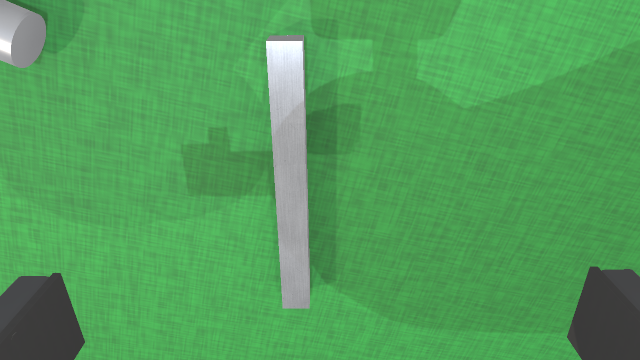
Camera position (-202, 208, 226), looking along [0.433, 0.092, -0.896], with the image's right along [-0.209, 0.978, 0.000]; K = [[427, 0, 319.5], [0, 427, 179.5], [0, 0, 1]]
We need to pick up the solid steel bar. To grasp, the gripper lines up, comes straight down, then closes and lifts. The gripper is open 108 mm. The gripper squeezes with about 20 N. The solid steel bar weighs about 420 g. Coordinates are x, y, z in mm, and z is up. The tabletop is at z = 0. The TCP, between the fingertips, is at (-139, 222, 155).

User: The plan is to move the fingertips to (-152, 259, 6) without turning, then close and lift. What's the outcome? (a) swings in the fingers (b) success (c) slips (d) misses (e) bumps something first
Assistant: e
